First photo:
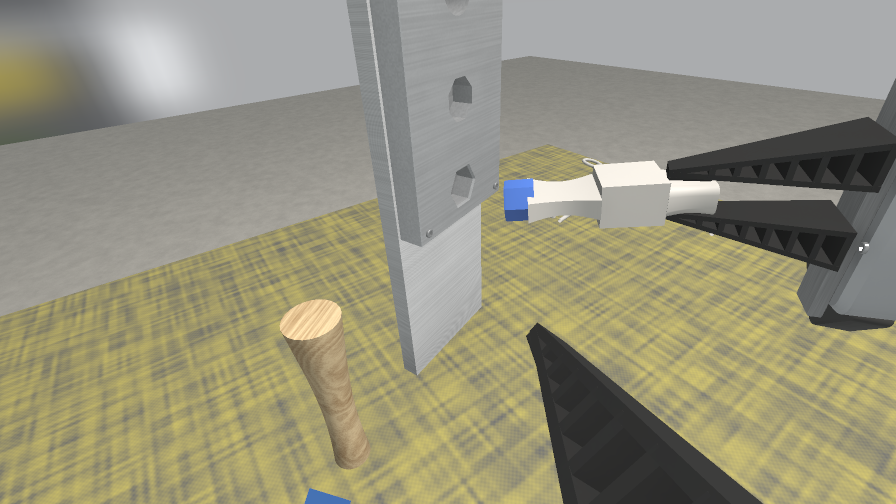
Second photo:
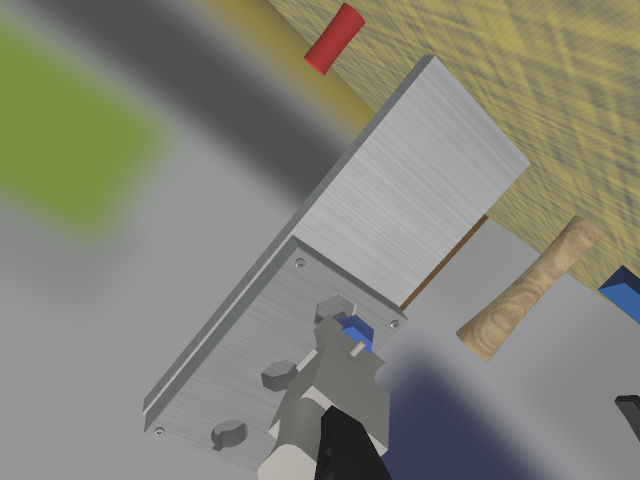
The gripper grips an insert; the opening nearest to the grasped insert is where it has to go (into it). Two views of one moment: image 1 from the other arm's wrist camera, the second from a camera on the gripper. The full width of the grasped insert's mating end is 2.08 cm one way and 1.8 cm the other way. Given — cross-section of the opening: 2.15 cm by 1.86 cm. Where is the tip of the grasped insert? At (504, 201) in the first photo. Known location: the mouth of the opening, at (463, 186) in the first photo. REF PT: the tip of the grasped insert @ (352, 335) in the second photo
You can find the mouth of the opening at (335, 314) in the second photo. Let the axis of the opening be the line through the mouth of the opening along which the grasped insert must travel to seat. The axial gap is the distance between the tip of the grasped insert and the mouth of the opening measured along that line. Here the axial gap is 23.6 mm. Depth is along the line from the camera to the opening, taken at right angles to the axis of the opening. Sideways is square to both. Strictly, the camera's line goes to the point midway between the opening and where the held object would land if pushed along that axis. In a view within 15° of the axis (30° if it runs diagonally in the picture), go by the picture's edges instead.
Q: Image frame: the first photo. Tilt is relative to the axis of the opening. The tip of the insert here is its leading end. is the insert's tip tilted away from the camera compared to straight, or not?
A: no
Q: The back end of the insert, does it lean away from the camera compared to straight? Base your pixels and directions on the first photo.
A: Yes
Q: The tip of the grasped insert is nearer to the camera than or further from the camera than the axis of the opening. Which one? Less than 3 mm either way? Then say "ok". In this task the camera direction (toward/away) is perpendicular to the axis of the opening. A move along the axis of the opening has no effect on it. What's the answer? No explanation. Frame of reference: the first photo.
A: Further
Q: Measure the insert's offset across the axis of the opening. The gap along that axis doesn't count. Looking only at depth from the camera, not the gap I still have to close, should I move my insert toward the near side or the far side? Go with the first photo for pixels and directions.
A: Toward the near side.
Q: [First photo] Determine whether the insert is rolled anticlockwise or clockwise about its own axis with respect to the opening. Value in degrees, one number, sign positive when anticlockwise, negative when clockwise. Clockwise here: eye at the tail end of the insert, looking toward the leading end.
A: 1
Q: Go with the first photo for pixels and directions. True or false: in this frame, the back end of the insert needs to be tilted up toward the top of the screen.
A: False
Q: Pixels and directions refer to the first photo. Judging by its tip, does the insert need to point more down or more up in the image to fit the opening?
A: up
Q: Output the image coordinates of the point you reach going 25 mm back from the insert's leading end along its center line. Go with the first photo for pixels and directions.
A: (555, 198)
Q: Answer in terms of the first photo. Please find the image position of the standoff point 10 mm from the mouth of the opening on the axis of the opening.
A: (479, 190)
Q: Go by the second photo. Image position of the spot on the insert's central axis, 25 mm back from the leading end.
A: (345, 361)
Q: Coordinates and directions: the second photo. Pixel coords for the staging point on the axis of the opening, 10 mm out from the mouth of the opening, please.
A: (341, 325)
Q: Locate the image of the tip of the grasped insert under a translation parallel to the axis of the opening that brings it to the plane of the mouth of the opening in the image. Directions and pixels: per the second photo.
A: (337, 306)
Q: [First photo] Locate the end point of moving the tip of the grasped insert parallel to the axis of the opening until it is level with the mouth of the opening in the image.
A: (466, 191)
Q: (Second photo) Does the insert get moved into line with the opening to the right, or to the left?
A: left
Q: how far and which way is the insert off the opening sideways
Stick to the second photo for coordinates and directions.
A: 3 mm right
